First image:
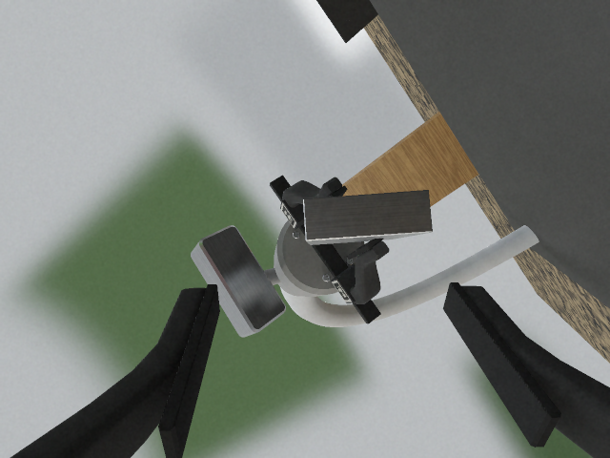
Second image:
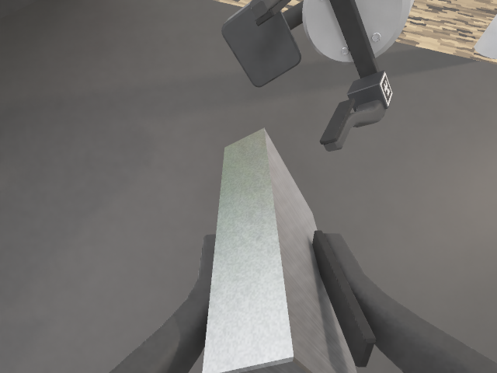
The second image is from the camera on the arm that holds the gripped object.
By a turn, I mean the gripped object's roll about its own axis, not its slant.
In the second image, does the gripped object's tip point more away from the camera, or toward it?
away

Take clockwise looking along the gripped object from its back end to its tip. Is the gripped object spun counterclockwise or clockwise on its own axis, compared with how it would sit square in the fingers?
counterclockwise

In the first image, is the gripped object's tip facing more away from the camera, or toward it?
toward

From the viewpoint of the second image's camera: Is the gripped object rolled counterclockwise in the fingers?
yes
